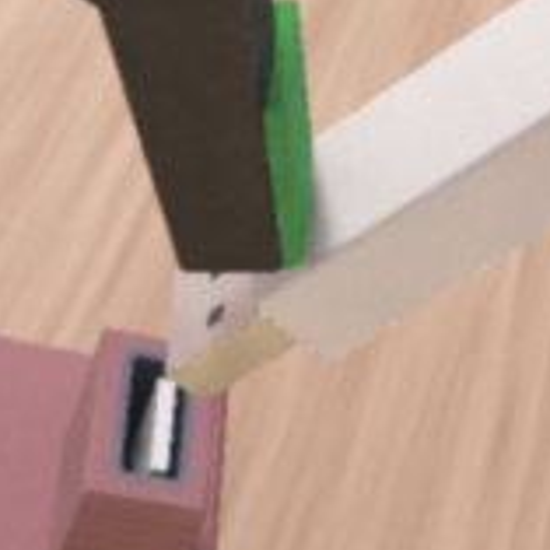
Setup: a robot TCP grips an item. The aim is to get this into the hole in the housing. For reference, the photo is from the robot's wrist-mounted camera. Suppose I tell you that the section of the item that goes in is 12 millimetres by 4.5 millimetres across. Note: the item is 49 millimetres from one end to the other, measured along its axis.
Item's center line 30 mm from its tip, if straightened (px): [287, 94]
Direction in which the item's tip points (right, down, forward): [-0.77, 0.46, 0.44]

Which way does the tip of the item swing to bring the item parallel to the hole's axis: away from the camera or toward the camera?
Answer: Away
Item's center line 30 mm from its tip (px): [462, 161]
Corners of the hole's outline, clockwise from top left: [132, 354], [189, 365], [178, 481], [119, 471]

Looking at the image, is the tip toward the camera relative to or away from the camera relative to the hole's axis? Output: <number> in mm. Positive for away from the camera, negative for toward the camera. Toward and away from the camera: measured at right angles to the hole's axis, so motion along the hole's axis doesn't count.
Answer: 0.0
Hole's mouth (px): [155, 416]
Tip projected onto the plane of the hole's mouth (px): [155, 417]
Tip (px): [188, 336]
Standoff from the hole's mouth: 12.1 mm
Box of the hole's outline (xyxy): [119, 354, 189, 481]

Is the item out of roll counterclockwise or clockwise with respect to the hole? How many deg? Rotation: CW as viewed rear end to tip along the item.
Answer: Clockwise, 1°
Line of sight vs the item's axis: 56°

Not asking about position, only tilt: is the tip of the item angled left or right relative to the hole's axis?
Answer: Left

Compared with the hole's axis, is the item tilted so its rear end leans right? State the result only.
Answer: Yes
